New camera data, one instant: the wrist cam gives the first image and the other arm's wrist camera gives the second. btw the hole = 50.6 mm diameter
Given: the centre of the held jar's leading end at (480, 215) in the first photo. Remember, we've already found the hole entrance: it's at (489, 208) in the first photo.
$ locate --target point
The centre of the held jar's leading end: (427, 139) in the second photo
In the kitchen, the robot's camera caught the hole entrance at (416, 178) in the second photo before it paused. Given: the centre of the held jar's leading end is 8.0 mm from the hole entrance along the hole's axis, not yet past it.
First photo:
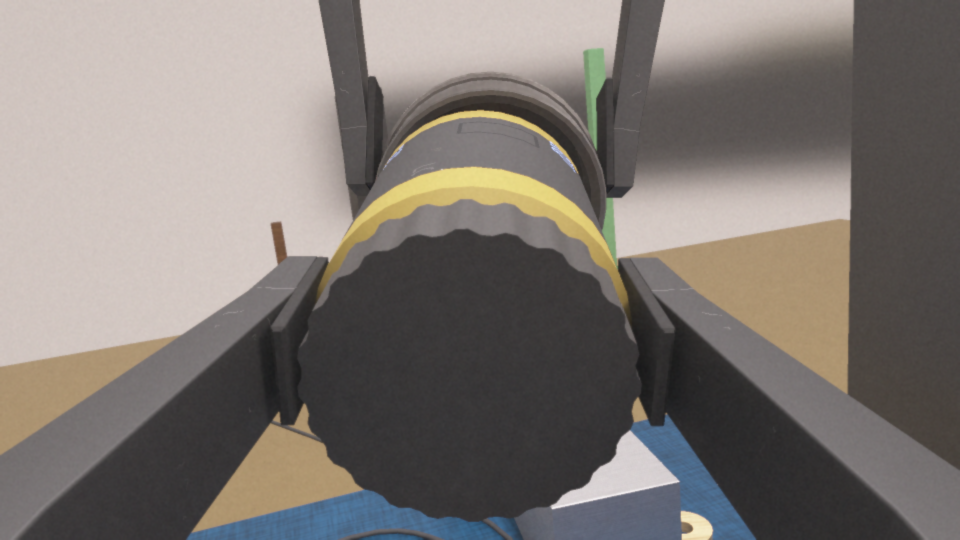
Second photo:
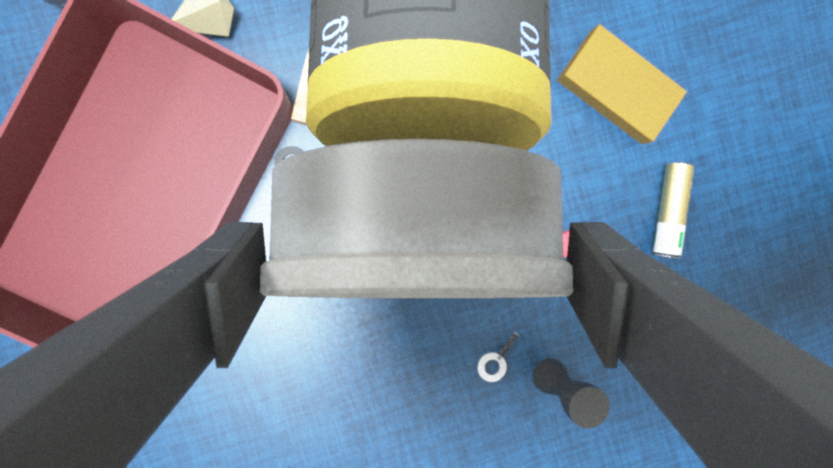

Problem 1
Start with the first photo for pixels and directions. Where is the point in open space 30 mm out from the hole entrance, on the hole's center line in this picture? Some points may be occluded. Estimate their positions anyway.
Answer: (490, 250)
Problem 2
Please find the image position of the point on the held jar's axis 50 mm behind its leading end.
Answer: (473, 312)
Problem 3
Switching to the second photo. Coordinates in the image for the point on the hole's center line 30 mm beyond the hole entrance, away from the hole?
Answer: (416, 38)
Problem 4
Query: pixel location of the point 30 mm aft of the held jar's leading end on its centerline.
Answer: (429, 3)
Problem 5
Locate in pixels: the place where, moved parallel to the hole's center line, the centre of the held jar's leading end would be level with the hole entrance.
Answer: (427, 177)
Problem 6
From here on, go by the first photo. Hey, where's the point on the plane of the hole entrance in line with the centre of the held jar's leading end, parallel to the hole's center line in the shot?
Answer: (480, 205)
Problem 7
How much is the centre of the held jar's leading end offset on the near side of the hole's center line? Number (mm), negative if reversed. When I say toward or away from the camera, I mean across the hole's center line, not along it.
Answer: +0.7
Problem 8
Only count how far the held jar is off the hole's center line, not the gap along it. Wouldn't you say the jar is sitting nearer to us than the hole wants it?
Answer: Yes
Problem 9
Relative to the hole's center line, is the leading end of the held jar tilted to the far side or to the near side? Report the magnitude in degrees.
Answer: Near side, 2.0°
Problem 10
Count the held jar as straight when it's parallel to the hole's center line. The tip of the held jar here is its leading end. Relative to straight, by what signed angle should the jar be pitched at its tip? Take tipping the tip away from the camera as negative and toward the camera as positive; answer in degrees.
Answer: -2.0°
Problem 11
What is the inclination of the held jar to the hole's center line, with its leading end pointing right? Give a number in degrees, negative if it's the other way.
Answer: +0.9
